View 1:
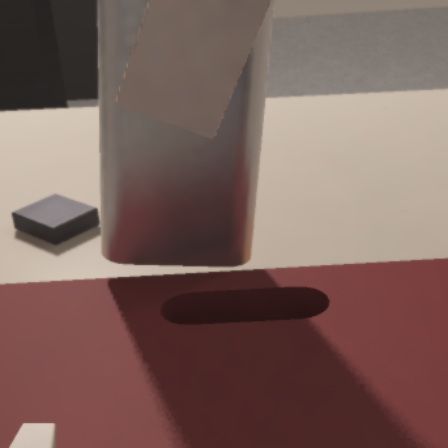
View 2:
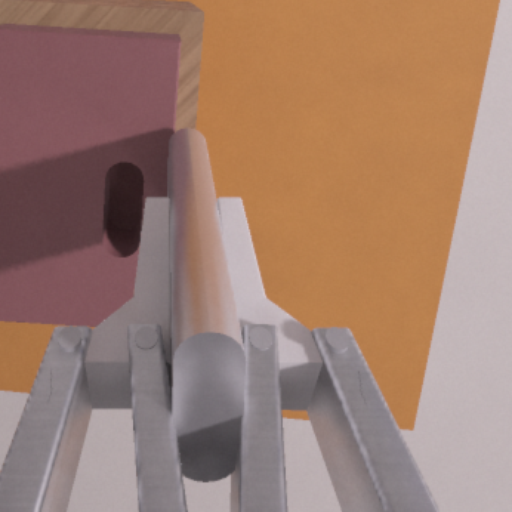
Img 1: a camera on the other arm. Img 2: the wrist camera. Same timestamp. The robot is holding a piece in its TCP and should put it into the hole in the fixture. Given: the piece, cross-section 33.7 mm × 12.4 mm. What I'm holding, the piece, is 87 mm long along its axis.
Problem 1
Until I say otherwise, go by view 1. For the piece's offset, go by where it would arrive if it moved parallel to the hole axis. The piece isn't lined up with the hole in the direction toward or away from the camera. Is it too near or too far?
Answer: Too far

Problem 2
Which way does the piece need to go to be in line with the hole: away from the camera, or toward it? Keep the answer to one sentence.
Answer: It needs to go toward the camera.

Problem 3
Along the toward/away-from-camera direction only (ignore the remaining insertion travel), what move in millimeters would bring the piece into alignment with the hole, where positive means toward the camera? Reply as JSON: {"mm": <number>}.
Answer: {"mm": 22}

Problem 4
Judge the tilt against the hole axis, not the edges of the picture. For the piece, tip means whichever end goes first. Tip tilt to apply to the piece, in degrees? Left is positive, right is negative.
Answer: -7.4°

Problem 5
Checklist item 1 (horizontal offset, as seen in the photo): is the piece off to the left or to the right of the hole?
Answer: Left

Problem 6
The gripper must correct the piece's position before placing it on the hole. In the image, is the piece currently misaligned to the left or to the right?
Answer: To the left

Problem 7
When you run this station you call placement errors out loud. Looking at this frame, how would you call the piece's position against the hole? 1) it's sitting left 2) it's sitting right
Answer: 1

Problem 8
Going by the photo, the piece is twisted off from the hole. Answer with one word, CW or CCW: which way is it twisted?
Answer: CCW
